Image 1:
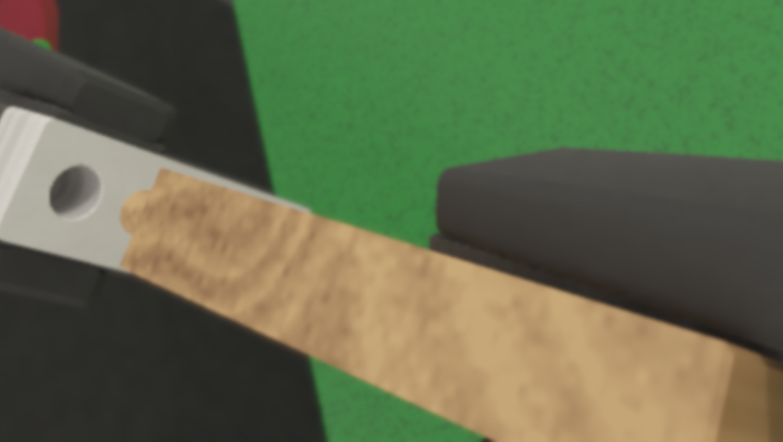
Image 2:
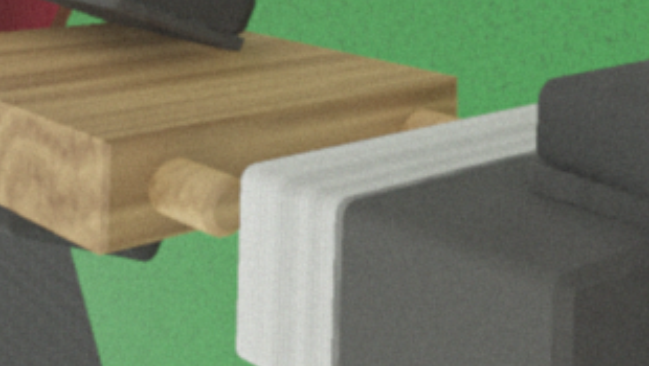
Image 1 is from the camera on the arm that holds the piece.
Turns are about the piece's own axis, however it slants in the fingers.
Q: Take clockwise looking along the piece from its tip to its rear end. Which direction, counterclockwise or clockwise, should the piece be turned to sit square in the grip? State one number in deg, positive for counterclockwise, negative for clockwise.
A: -23

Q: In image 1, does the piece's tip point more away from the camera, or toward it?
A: away

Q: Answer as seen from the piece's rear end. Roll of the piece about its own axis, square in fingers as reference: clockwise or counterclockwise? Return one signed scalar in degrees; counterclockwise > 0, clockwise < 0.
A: -23

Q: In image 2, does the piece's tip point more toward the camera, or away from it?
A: toward
